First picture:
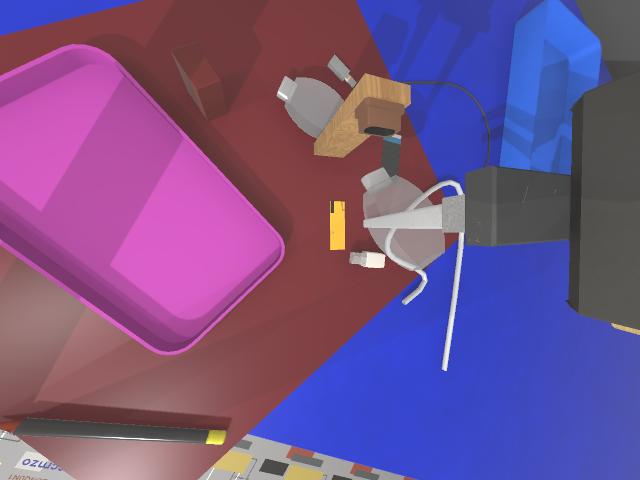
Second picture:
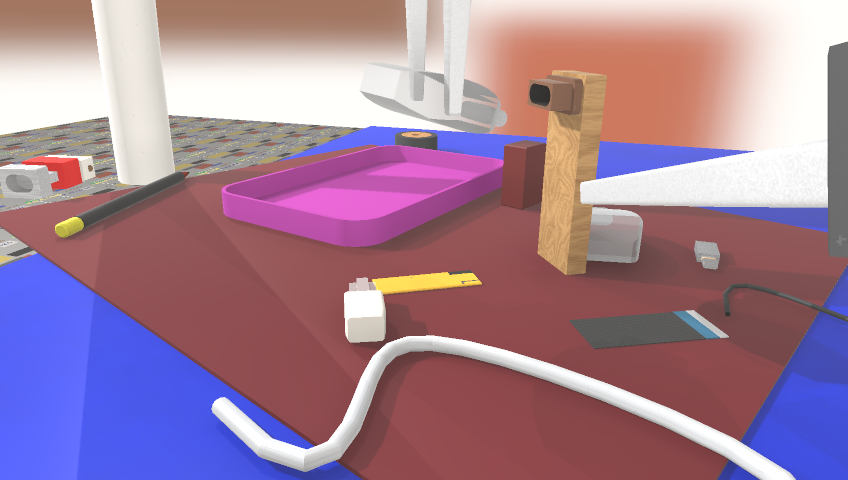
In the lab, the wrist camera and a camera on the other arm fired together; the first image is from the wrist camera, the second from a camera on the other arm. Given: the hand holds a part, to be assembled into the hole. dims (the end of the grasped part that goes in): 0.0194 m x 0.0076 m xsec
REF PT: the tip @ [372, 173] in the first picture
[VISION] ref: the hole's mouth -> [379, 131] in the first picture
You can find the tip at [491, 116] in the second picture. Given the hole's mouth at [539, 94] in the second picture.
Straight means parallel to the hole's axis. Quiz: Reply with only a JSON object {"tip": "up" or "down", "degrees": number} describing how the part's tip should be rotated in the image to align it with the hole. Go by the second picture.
{"tip": "up", "degrees": 13}

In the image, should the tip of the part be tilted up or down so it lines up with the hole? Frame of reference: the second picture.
up

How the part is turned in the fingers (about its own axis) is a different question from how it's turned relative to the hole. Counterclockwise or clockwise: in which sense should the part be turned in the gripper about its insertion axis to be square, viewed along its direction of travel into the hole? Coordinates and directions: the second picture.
Clockwise

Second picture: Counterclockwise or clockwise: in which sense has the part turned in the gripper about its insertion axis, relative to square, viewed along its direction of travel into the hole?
Counterclockwise

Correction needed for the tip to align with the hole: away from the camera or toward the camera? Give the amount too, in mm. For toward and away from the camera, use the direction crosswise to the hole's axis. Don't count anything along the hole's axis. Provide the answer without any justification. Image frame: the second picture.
1 mm toward

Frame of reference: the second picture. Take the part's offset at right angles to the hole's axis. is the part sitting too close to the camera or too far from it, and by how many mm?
too far from the camera, 1 mm

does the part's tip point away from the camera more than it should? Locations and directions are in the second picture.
yes

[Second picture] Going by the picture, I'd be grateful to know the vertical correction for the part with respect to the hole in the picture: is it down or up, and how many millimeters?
Up, 9 mm

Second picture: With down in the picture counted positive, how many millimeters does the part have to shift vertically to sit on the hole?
-9 mm
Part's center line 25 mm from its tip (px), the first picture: [392, 205]
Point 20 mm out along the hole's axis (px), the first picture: [380, 163]
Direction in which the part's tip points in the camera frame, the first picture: [-0.51, -0.86, 0.09]
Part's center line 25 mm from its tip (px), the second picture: [455, 105]
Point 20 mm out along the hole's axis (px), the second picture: [500, 95]
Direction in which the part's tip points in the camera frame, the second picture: [0.71, 0.06, 0.70]
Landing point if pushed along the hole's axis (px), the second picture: [538, 115]
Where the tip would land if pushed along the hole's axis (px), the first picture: [371, 137]

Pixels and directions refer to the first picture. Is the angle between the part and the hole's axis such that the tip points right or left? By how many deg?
30 deg left

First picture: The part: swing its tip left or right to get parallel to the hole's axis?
Right
